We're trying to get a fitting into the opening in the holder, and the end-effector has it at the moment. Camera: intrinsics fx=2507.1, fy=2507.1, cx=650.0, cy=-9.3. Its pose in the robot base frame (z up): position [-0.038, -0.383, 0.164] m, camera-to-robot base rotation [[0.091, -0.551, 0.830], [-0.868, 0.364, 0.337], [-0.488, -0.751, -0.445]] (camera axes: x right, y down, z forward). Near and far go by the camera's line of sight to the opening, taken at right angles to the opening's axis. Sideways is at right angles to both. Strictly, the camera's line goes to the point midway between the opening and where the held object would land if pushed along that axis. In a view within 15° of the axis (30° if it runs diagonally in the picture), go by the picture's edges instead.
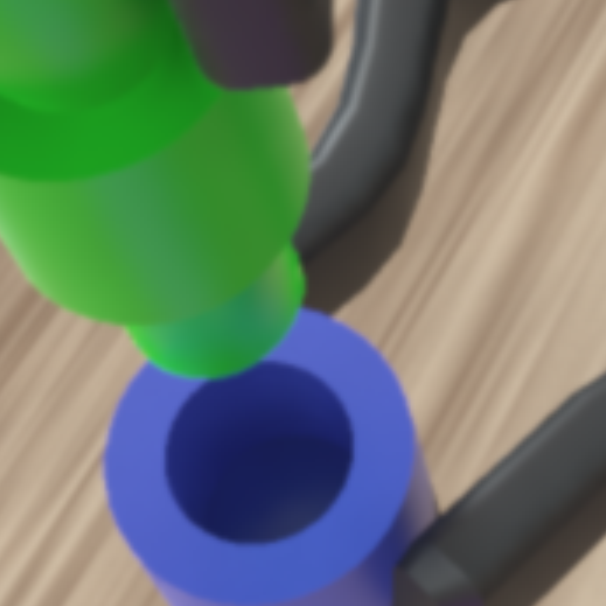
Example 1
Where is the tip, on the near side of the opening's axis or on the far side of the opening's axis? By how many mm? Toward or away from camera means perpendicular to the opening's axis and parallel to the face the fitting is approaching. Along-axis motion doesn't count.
4.3 mm to the far side
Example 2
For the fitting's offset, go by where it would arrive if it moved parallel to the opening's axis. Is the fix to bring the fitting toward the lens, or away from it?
Toward the lens, 4.3 mm.
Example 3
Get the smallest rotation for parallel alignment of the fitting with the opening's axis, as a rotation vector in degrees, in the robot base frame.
[2, -2, 0]
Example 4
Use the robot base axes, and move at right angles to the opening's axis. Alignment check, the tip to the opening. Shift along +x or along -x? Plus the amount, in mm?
4.0 mm -x
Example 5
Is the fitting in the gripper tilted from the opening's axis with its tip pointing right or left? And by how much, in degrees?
1° right
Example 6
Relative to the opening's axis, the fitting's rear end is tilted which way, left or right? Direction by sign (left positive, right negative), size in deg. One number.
+1
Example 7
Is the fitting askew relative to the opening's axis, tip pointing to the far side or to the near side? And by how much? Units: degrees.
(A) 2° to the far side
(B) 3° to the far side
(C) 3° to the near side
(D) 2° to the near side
C
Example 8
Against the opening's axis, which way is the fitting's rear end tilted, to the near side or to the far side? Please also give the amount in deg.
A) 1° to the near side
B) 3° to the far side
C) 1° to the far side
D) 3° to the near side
B
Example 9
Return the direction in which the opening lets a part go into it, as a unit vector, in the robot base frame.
[0.47, 0.46, -0.75]
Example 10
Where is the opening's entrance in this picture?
(259, 451)
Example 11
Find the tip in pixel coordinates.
(214, 296)
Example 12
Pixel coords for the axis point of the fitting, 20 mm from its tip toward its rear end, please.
(142, 155)
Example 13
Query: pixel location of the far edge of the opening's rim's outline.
(222, 371)
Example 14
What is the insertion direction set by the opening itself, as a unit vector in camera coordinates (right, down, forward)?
[0.01, 0.47, 0.88]
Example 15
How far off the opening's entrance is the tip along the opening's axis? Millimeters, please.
17.5 mm
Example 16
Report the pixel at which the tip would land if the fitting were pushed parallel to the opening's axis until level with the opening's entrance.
(255, 388)
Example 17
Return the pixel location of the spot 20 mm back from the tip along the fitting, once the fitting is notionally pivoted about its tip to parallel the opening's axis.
(156, 168)
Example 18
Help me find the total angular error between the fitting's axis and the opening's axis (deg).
3
